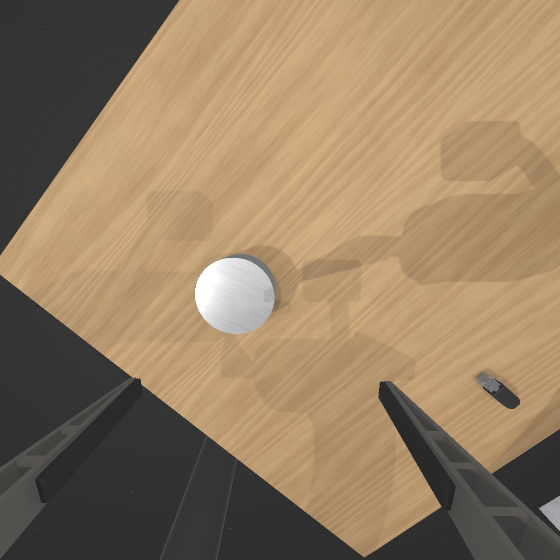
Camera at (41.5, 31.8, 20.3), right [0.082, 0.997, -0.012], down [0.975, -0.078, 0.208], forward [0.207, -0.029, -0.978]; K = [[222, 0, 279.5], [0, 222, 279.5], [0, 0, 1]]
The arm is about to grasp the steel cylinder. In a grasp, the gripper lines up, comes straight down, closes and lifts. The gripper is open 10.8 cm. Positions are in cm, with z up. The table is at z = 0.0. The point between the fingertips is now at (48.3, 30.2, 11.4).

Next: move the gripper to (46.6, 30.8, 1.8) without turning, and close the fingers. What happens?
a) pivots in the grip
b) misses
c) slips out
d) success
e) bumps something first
e

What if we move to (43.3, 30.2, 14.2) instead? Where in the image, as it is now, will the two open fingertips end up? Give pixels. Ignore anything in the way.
(46, 300) and (421, 303)

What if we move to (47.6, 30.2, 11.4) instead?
(139, 373) and (378, 376)

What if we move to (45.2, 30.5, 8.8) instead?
(165, 304) and (364, 306)

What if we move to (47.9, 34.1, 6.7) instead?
(242, 329) and (407, 331)

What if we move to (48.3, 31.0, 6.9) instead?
(196, 338) and (361, 340)

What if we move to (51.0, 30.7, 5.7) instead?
(204, 365) and (351, 367)

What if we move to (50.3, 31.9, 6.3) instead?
(217, 360) and (372, 362)

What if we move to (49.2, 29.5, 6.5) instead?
(179, 350) and (337, 352)
